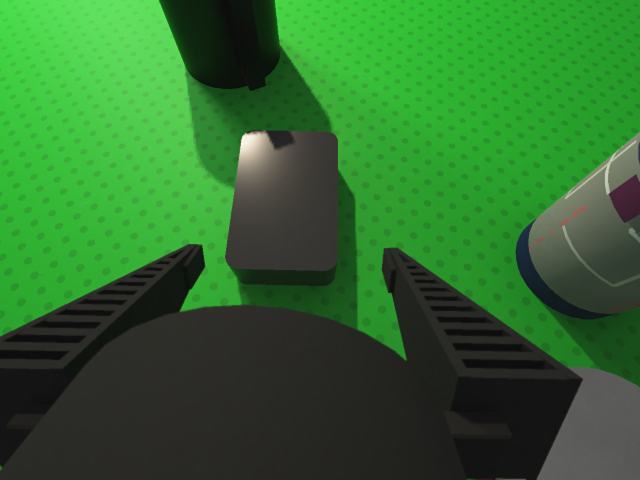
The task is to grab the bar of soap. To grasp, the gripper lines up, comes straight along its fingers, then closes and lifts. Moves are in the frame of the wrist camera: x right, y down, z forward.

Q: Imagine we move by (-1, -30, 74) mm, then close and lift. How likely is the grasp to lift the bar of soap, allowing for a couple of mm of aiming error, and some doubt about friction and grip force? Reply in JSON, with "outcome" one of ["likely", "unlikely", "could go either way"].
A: {"outcome": "could go either way"}

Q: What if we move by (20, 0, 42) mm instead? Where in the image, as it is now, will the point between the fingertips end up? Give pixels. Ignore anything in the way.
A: (335, 252)

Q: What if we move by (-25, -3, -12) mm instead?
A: (225, 251)

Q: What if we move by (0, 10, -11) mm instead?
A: (291, 283)

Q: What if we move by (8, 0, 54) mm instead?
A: (315, 252)

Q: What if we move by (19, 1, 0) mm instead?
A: (340, 260)

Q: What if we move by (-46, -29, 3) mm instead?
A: (184, 188)

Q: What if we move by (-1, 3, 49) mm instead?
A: (297, 257)

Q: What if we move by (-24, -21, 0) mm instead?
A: (236, 205)
